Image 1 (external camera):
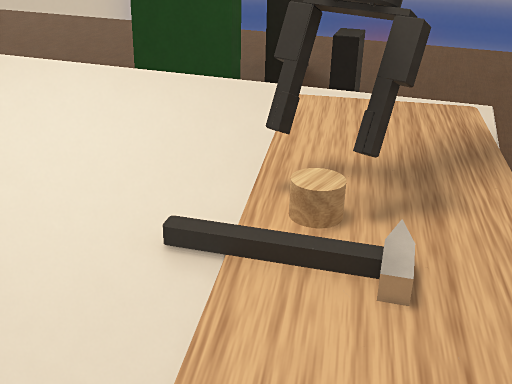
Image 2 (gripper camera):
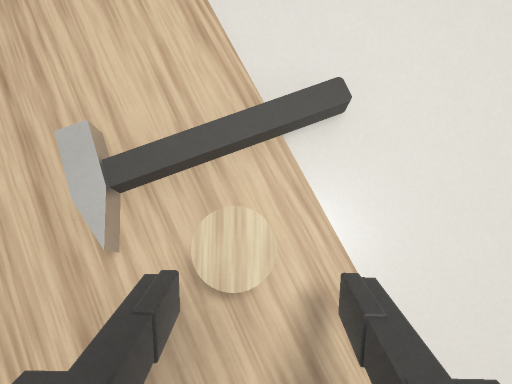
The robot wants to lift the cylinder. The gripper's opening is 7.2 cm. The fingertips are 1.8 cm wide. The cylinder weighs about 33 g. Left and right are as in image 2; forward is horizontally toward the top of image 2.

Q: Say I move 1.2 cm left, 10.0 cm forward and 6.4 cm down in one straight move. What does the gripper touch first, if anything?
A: The hammer

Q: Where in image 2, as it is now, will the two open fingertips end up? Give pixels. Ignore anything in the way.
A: [191, 141] and [292, 142]

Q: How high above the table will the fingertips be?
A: -0.8 cm

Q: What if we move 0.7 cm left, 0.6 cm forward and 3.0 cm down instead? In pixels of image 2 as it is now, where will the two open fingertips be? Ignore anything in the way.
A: [179, 277] and [312, 279]

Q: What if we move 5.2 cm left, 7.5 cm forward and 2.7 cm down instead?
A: [109, 155] and [231, 156]
